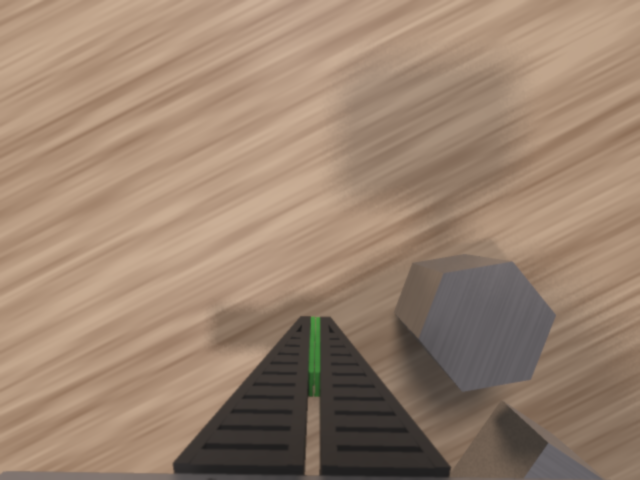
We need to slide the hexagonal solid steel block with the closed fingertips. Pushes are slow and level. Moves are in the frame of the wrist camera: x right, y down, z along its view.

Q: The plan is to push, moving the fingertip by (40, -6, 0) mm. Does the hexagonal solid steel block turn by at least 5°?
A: No

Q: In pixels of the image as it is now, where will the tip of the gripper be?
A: (419, 311)

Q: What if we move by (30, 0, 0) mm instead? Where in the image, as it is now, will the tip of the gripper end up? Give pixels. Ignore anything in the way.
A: (391, 327)

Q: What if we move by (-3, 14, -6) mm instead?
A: (308, 370)

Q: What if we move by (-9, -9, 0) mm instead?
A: (290, 304)
